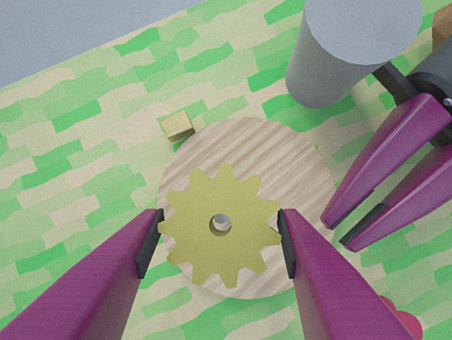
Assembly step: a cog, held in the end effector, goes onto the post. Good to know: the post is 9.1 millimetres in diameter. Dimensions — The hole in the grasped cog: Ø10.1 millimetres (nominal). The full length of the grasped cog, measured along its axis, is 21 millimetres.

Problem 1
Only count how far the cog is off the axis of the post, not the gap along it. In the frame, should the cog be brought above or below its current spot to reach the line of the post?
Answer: Above
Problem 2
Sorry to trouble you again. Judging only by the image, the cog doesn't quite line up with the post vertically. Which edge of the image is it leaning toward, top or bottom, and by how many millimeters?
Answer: Bottom, 1.1 mm
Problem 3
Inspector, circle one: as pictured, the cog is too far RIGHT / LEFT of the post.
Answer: Right
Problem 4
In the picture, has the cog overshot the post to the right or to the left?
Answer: It has overshot to the right.
